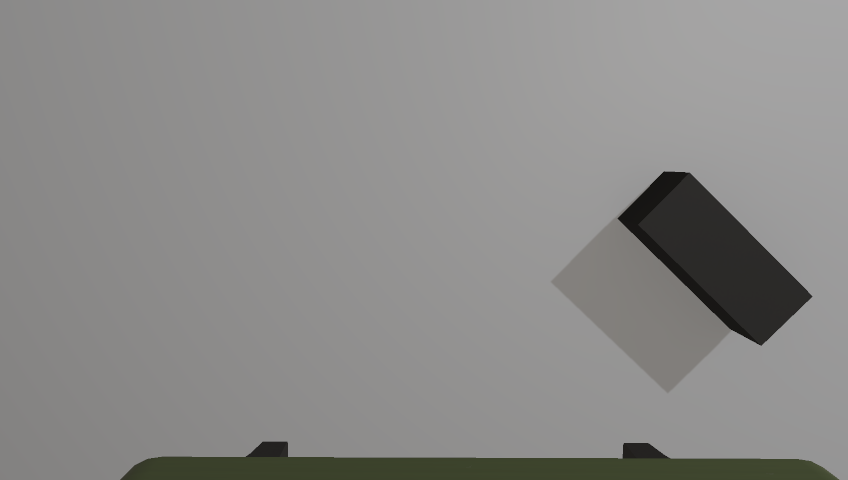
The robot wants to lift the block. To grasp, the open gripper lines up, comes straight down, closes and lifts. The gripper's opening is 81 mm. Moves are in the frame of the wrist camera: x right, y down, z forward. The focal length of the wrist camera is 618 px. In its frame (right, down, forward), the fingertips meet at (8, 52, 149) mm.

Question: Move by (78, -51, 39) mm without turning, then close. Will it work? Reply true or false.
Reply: true

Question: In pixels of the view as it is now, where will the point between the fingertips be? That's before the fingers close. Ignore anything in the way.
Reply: (703, 242)

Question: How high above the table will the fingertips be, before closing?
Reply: 10 mm

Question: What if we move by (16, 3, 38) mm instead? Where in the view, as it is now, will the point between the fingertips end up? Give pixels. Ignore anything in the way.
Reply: (502, 419)

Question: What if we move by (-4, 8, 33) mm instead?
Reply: (437, 441)

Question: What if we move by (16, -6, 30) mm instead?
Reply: (504, 396)

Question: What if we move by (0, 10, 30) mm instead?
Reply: (450, 451)
